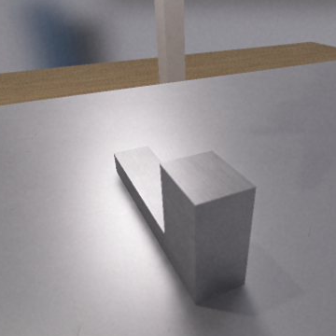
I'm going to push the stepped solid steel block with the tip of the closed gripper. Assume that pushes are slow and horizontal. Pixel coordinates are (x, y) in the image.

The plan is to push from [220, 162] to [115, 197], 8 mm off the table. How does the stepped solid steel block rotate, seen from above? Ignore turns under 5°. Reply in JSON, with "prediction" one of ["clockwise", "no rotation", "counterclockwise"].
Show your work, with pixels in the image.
In the image, it goes mostly left.
The center of mass is at [178, 207]. Projected to the push's height, it's at [179, 223].
The push's line passes above the center of mass.
Pushing left, above the center of mass, turns it counterclockwise.
Answer: {"prediction": "counterclockwise"}
